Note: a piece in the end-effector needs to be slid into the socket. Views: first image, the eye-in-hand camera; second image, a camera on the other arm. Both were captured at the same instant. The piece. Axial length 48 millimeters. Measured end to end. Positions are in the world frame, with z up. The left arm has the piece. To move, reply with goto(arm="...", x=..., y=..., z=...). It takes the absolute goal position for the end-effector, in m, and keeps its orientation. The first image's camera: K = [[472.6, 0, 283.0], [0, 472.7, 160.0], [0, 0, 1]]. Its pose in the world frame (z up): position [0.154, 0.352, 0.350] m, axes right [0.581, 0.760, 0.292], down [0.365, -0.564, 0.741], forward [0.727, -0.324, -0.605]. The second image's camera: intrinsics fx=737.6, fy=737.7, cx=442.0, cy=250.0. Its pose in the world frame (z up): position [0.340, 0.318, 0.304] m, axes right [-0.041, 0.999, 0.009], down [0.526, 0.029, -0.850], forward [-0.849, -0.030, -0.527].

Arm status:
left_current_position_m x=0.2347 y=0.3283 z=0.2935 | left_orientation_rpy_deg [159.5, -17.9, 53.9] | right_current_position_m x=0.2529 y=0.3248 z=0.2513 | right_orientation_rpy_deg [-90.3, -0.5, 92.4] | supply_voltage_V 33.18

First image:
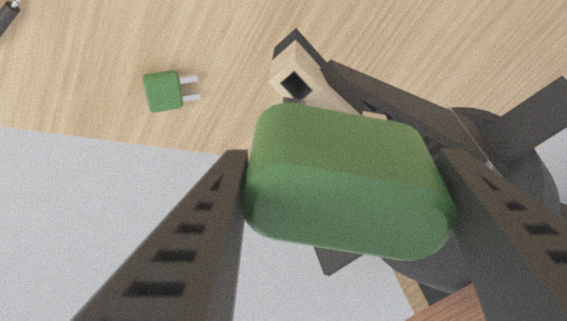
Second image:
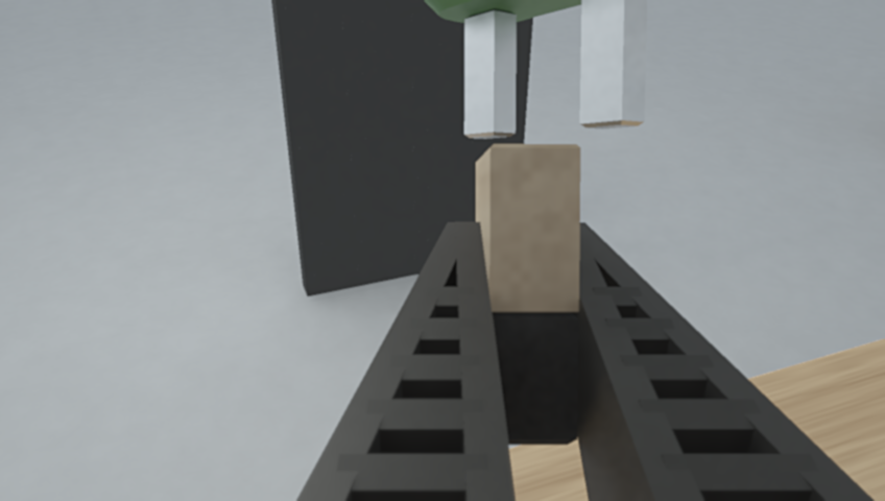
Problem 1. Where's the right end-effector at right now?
x=0.2529 y=0.3248 z=0.2513
